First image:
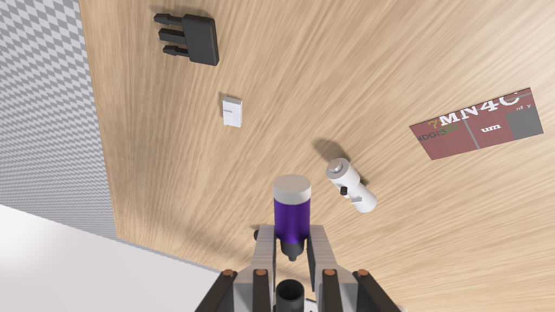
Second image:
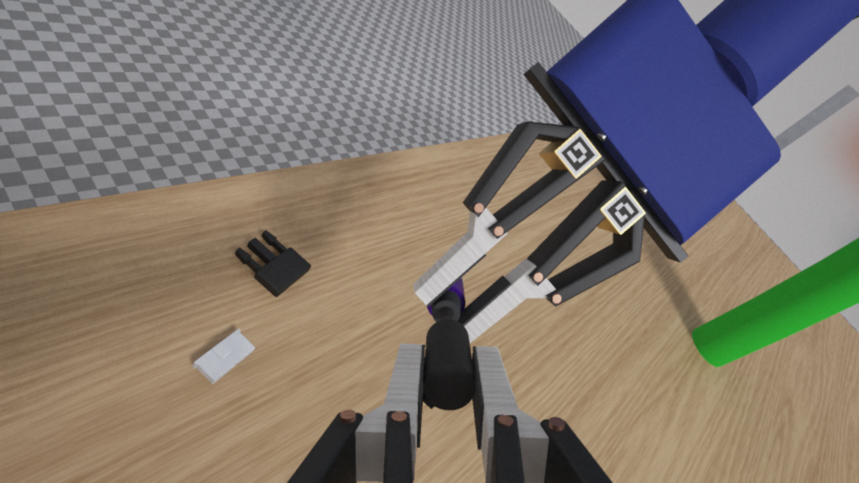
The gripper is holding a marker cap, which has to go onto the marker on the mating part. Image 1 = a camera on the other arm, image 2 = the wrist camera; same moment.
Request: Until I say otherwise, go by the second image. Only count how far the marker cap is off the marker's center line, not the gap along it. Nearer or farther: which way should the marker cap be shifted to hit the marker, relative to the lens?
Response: Farther

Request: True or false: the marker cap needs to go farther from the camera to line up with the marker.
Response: True
